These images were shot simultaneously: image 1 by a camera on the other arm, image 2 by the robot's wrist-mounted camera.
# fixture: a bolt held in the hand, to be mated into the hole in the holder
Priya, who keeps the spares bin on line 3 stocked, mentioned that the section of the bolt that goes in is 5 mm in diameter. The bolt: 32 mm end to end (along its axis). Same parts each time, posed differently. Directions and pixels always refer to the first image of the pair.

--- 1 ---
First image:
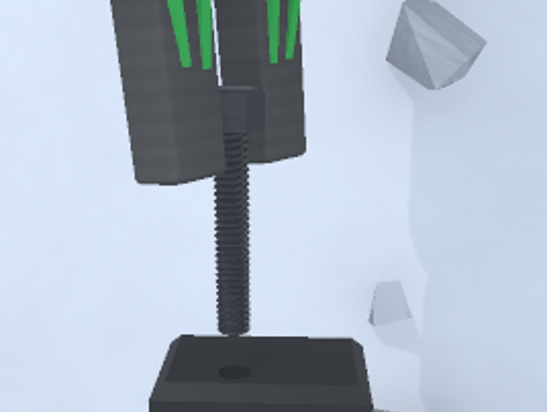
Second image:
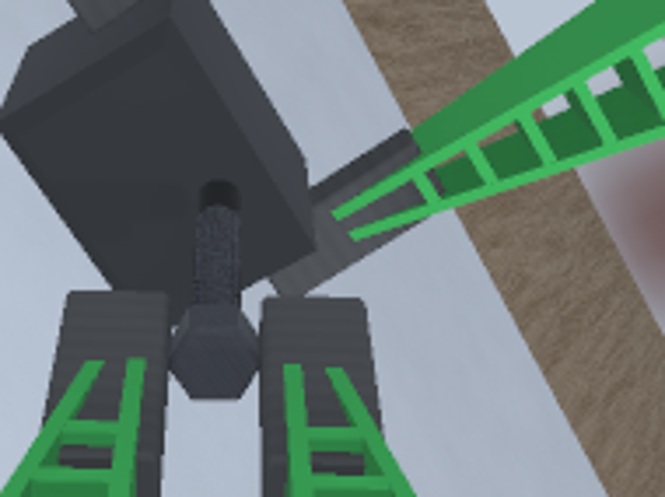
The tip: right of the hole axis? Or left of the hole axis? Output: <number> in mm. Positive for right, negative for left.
0.0

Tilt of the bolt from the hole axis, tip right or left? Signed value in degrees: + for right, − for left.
0

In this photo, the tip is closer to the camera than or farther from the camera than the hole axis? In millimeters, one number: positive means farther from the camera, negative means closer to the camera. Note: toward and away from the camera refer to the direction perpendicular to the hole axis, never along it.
0.0

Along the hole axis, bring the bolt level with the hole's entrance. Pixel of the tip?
(234, 372)

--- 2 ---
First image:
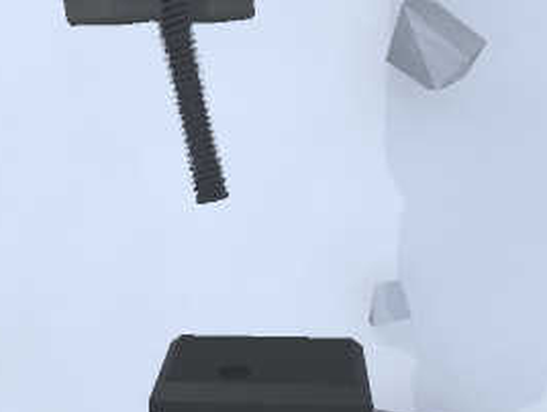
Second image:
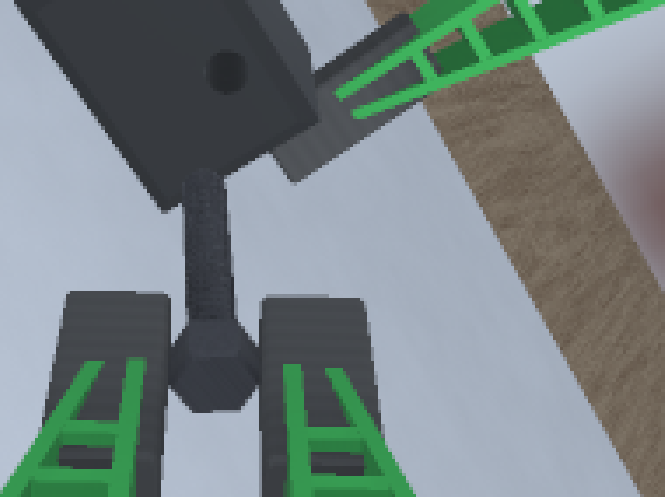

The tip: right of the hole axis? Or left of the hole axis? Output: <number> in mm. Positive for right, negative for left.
-2.6

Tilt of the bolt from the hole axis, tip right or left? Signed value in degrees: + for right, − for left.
11

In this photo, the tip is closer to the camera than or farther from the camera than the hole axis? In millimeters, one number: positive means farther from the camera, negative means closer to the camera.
5.0

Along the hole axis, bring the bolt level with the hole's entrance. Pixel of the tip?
(217, 359)

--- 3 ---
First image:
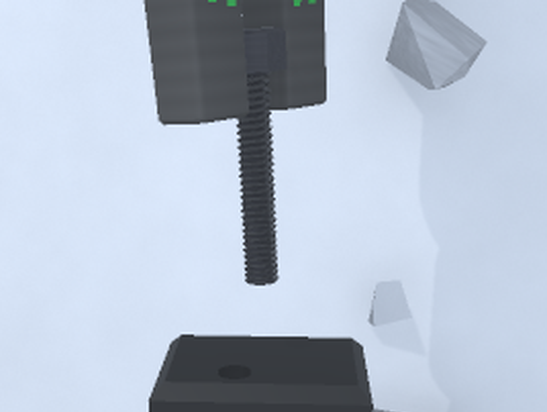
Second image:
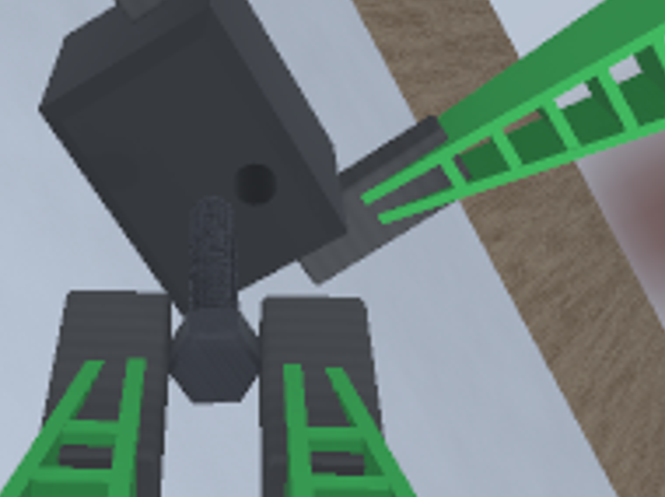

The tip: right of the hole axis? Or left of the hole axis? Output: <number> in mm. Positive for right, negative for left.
4.1

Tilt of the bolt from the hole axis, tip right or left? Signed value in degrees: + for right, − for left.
3

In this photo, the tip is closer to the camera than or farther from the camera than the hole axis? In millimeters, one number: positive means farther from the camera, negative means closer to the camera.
3.1

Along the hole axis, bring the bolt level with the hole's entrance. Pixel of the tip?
(261, 364)

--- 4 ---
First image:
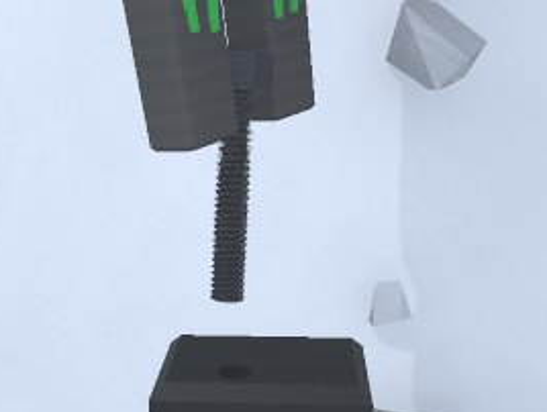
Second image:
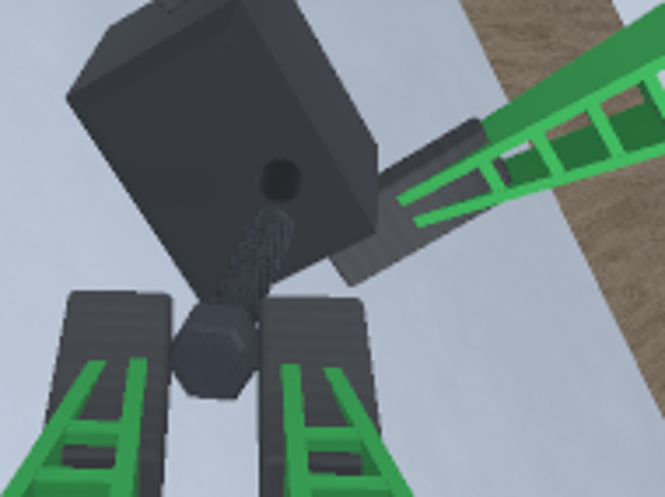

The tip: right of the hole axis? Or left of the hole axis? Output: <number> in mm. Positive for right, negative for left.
-0.9

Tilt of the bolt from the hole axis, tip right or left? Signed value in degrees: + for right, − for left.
-4

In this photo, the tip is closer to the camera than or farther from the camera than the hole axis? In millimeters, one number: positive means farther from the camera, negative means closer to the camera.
0.7

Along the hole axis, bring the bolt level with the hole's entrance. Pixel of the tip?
(228, 370)
